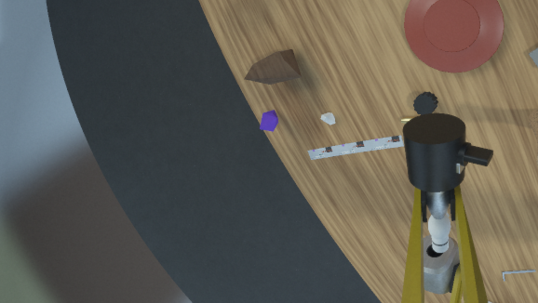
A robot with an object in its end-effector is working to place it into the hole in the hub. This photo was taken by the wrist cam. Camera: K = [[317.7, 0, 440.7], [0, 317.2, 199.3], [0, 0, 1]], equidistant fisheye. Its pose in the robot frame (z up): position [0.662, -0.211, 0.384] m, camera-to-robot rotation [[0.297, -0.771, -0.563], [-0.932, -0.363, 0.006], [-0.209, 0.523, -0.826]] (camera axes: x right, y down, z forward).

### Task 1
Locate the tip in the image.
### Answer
x=440, y=246

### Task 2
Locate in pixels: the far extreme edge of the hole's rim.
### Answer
x=434, y=244

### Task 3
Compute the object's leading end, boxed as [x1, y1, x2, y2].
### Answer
[432, 240, 448, 253]

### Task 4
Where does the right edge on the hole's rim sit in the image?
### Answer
x=443, y=248

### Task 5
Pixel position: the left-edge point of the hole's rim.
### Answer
x=427, y=252

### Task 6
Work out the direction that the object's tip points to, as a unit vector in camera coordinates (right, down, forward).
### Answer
[0.03, 0.73, 0.68]

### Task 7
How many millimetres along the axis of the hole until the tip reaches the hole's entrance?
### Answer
7 mm

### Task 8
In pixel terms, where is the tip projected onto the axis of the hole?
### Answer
x=433, y=241

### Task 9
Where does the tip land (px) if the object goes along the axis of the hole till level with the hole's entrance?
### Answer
x=442, y=255

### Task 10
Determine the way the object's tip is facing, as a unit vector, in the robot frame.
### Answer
[-0.94, -0.29, -0.19]

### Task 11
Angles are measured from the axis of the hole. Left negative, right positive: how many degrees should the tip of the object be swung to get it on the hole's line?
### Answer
6°

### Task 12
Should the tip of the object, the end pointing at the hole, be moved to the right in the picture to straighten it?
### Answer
Yes

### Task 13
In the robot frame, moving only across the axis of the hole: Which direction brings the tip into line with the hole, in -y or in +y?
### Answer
+y

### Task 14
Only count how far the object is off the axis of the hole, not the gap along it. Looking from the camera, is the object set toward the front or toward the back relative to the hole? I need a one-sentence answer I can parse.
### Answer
It is set toward the front.

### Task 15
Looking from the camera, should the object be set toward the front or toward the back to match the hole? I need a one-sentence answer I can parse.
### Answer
It should be set toward the back.

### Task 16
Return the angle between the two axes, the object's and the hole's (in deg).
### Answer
6
